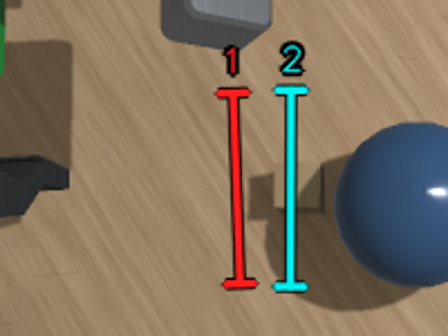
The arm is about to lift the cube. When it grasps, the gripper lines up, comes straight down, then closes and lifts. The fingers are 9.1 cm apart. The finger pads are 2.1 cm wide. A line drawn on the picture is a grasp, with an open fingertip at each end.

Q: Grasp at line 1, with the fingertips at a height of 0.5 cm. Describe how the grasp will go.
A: The fingers miss it, and close on air.
